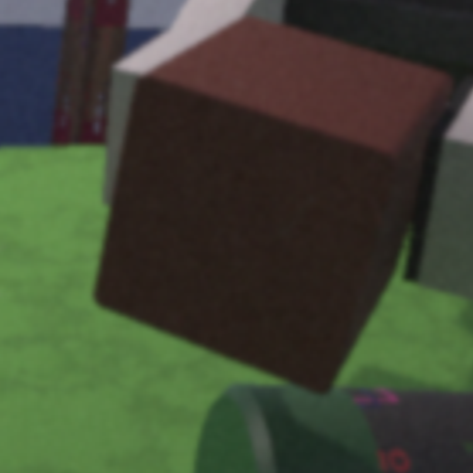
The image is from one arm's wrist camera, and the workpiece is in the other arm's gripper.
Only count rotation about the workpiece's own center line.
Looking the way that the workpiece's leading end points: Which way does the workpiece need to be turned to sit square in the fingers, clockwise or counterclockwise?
clockwise
